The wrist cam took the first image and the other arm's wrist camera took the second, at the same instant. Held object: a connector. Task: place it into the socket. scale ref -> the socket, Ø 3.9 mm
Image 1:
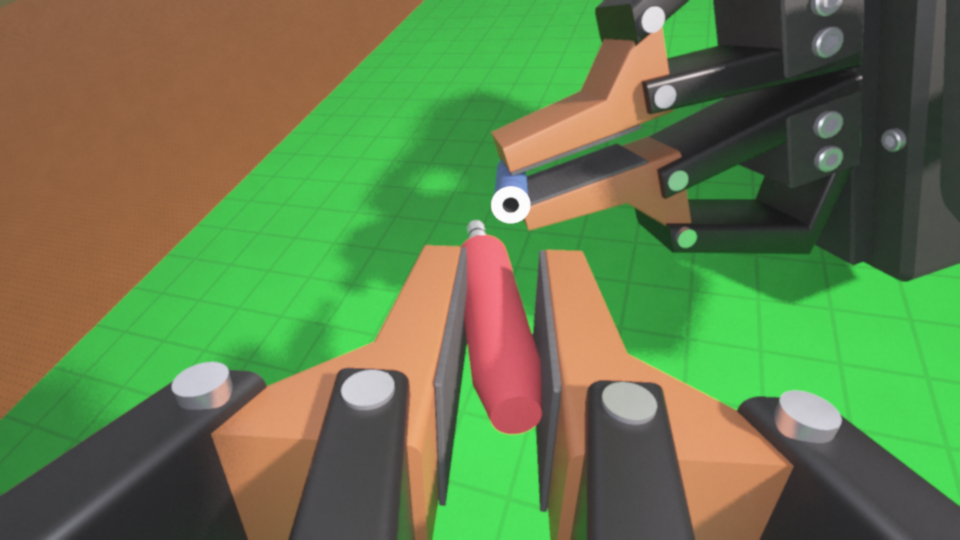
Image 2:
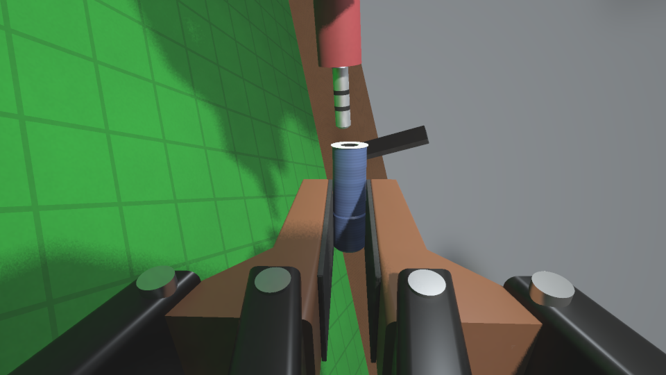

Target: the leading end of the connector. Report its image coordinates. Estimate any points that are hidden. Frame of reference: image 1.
(475, 226)
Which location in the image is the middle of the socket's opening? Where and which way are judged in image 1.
(510, 205)
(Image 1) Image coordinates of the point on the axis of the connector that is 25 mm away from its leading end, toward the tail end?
(488, 288)
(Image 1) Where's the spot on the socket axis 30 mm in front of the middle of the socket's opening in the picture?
(509, 275)
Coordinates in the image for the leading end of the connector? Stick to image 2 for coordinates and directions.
(343, 127)
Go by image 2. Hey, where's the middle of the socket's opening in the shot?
(349, 145)
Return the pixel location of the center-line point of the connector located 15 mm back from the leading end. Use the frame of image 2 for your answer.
(339, 59)
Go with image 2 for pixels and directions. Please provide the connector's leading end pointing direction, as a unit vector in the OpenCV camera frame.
[0.07, 0.90, 0.43]
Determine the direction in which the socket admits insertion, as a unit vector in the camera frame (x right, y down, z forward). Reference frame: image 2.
[0.01, 0.95, 0.30]
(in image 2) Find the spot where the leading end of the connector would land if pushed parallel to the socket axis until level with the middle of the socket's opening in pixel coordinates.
(343, 138)
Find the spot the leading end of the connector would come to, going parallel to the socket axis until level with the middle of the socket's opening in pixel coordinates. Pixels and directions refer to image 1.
(476, 221)
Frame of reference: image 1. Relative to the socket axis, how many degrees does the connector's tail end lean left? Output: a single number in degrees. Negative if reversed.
-9
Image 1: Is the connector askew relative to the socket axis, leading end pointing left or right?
left
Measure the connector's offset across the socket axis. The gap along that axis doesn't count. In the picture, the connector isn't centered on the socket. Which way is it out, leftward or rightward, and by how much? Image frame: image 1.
Leftward, 7.1 mm
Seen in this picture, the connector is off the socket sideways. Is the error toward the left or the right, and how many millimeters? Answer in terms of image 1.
Toward the left, 7.1 mm
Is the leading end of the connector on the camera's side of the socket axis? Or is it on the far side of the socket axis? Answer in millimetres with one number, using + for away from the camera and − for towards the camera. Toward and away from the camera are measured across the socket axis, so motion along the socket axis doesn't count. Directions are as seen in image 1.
+4.5
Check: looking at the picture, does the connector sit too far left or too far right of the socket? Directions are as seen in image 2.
Too far left
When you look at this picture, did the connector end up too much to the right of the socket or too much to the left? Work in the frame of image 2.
left
